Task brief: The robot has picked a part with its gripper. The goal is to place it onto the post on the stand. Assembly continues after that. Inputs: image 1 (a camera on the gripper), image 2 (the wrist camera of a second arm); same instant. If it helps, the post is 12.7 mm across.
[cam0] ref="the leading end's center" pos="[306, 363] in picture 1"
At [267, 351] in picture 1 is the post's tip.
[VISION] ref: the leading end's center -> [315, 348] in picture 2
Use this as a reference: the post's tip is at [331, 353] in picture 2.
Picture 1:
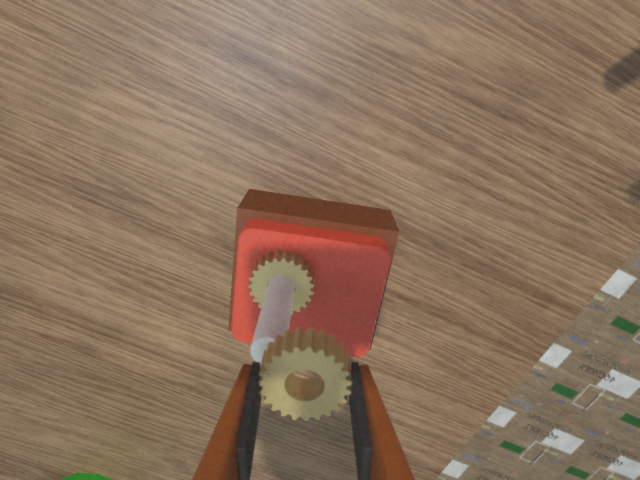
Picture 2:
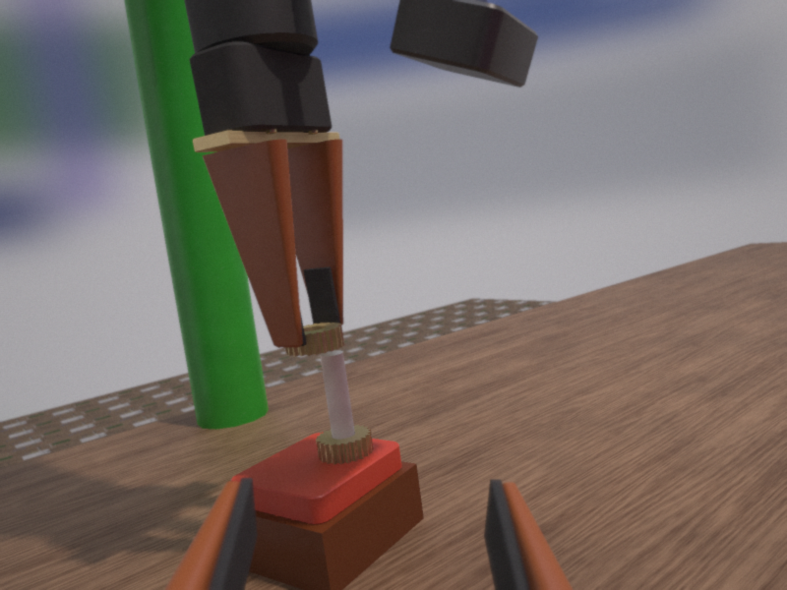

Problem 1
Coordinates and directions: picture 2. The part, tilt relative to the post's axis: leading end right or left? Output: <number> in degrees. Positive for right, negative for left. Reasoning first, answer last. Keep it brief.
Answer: Leading end at [315, 348]
10 mm back along its center line: [312, 330]
If it were straight, that would be at [312, 330]
The difference has a component of 0.1 px right
At about 1.94 px/mm, that's 0.1 / 1.94 = 0.1 mm
Its back end leans asin(0.1 / 10) = 1° that way, so its leading end points left
Answer: -1
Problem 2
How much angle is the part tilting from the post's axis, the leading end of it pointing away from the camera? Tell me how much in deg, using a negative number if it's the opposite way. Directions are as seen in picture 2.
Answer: 0
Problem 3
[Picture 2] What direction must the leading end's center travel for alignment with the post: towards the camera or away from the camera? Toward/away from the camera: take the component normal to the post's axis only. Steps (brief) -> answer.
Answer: Picture 2: leading end at [315, 348], post at [331, 353]
Picture 1: leading end at [306, 363], post at [267, 351]
Let g be the gap along the axis, d the offset away from picture 2's camera, and s the offset to the right in picture 2
s ≈ -8.0 mm
In picture 2 it looks 3.7 mm out along the axis: 0.98 g + 0.2 d = 3.7
In picture 1 it looks 14.0 mm across the axis (right is positive): -0.68 d - 0.73 s = 14.0
Solving: g = 6.2 mm, d = -12.0 mm
Answer: Away
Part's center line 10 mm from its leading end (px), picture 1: [304, 383]
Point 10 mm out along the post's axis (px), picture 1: [263, 370]
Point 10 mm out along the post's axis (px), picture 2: [328, 335]
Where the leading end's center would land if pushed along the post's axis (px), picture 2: [317, 360]
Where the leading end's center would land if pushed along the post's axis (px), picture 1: [307, 352]
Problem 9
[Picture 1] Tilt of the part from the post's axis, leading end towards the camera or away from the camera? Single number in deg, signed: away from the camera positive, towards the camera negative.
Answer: 0
